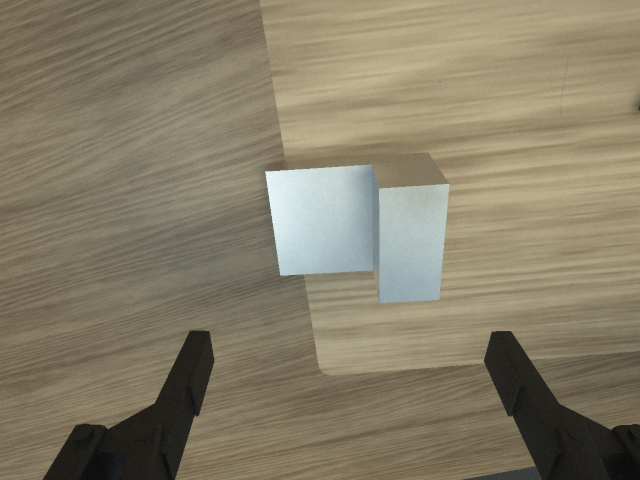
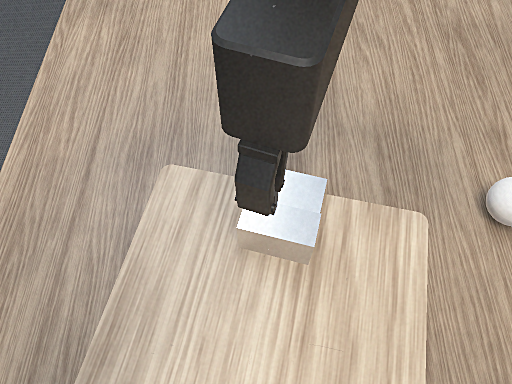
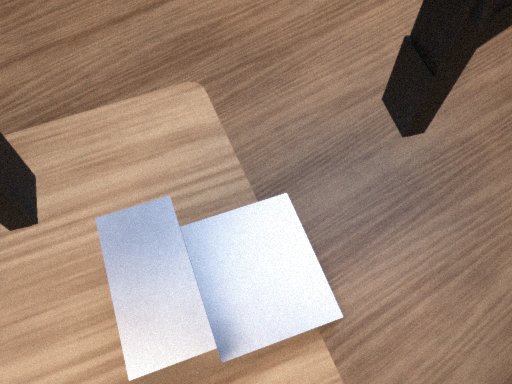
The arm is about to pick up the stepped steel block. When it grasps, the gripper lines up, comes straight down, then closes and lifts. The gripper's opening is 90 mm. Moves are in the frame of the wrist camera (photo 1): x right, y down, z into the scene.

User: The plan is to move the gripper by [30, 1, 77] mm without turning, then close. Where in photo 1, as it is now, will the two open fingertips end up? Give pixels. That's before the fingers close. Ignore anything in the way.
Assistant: [310, 309] and [486, 309]

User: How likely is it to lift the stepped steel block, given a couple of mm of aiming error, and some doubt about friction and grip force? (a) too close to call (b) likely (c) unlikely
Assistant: c

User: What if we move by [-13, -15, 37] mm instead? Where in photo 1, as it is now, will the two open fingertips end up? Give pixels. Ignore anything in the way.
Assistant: [204, 288] and [421, 288]

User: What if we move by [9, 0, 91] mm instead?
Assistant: [271, 303] and [437, 304]

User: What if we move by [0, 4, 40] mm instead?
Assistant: [236, 331] and [449, 331]
